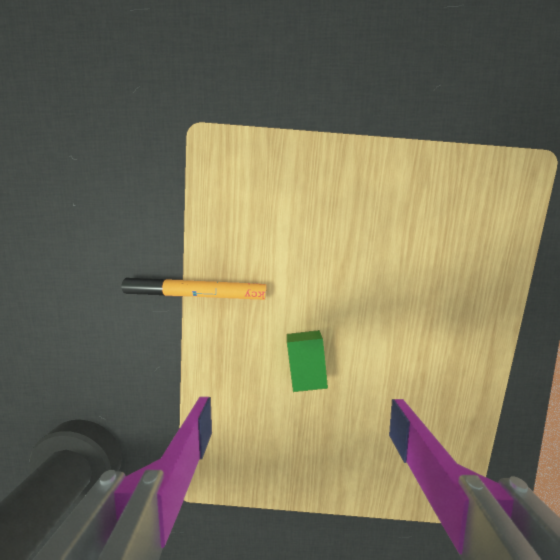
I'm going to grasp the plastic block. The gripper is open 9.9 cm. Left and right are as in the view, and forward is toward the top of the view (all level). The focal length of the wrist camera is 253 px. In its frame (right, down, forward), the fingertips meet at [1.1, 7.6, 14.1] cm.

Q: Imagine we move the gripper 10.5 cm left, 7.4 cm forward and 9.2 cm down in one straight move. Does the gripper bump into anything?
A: No.
